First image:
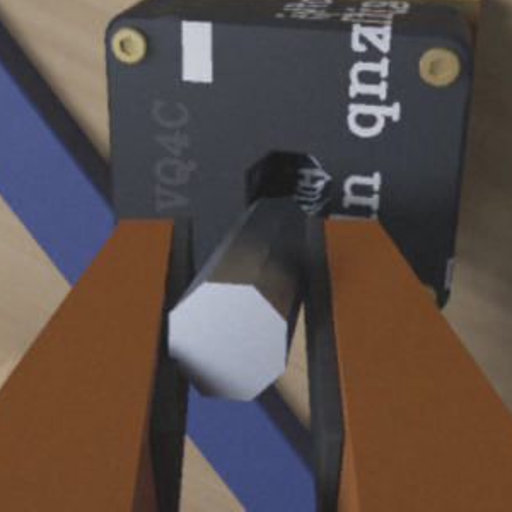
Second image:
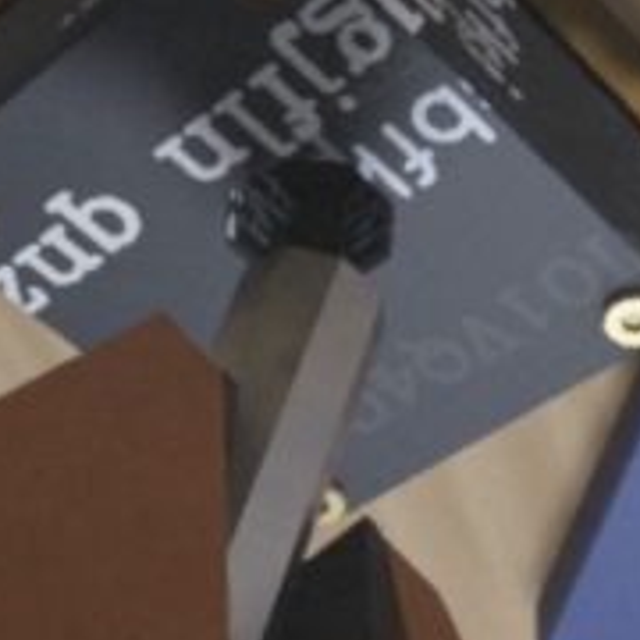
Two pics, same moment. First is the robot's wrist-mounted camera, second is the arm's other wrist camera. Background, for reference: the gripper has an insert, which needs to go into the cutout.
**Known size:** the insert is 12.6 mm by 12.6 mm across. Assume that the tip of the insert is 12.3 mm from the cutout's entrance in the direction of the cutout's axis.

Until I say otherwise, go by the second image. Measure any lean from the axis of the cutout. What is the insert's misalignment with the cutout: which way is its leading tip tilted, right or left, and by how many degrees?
Right, 12 degrees
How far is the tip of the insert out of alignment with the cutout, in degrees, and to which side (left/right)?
12 degrees, right
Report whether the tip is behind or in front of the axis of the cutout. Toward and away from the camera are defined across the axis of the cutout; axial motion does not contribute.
in front
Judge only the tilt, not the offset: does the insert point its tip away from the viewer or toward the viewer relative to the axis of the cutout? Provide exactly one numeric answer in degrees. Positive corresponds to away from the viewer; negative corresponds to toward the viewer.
-9
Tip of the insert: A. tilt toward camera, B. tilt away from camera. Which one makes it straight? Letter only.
B
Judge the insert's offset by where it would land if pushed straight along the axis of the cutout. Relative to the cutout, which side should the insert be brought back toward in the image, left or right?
Left
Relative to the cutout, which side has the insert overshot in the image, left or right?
Right
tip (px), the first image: [276, 236]
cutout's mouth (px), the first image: [288, 192]
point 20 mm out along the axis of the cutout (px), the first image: [266, 248]
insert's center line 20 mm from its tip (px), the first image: [259, 272]
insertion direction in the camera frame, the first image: [0.21, -0.32, 0.92]
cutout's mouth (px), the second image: [309, 224]
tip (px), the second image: [314, 300]
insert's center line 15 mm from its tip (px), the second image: [262, 432]
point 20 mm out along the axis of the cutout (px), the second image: [291, 371]
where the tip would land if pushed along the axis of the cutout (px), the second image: [324, 213]
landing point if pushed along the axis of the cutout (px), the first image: [289, 203]
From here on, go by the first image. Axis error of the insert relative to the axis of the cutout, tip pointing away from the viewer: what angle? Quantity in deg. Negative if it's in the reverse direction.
14
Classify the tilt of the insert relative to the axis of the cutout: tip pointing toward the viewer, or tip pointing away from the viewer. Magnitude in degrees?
14° away
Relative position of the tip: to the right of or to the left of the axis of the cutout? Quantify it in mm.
1 mm right
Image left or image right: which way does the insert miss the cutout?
Image right
